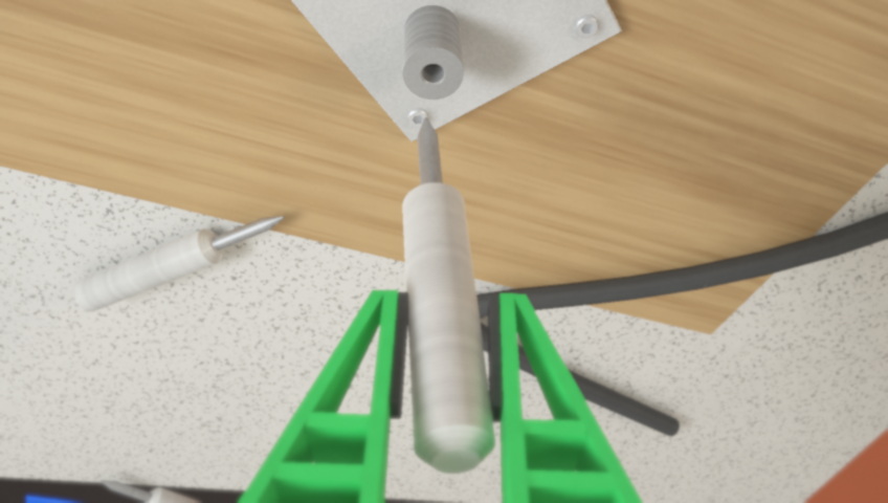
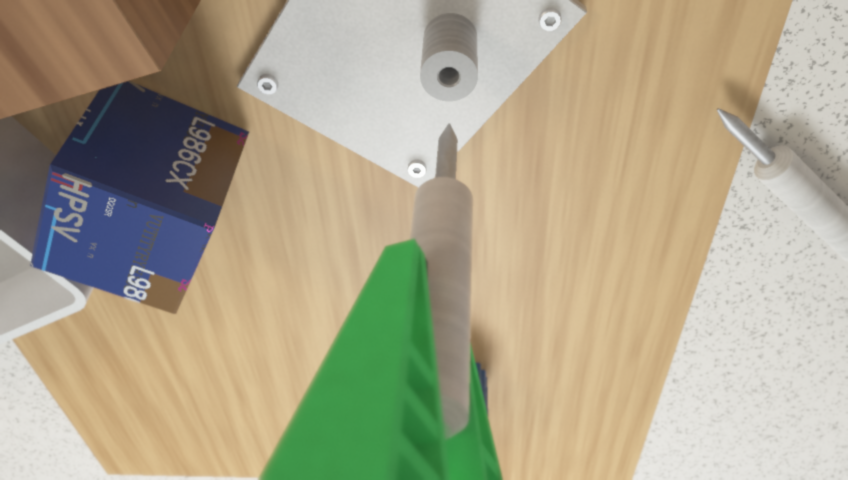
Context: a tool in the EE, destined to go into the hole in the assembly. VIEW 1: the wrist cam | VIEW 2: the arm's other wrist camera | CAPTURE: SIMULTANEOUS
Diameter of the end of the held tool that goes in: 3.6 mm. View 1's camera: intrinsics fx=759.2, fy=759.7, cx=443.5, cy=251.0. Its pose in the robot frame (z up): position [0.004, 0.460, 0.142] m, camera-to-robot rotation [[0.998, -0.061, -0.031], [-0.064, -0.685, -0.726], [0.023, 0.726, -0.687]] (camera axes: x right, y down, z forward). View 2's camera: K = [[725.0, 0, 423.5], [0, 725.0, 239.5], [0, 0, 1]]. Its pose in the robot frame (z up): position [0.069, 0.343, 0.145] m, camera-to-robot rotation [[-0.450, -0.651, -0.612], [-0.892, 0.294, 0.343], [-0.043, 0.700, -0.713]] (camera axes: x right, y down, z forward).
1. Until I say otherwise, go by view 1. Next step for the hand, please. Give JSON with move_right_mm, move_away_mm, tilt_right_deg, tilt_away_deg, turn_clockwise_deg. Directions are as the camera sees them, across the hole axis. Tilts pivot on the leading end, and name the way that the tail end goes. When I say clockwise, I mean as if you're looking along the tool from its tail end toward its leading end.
{"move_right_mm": 1.5, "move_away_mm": 0.3, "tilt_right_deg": -3, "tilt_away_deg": 0, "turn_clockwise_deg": 0}
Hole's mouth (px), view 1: (433, 74)
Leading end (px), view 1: (425, 118)
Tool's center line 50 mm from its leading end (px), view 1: (446, 347)
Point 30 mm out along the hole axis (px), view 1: (435, 178)
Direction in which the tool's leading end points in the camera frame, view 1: [-0.07, -0.72, 0.69]
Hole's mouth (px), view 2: (448, 76)
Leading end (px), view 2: (449, 124)
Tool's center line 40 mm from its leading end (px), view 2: (438, 274)
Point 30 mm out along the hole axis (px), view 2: (445, 172)
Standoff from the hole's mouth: 14.1 mm
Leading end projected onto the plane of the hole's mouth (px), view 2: (450, 83)
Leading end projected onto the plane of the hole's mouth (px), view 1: (425, 73)
